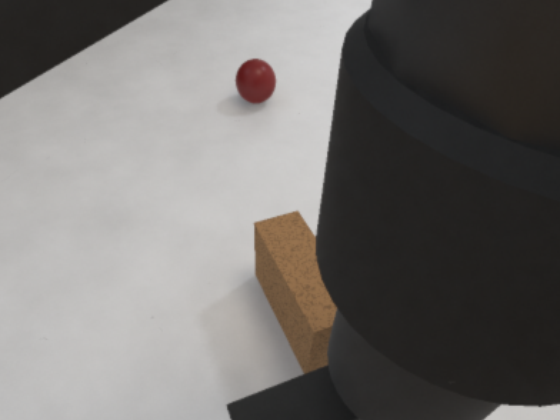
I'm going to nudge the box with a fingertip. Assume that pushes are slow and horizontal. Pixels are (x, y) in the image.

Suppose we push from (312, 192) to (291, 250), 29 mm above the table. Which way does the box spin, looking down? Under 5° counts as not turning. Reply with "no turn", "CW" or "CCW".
CCW

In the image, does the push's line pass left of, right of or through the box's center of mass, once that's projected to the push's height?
Left of it

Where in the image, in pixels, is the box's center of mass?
(301, 291)

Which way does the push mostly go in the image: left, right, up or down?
down
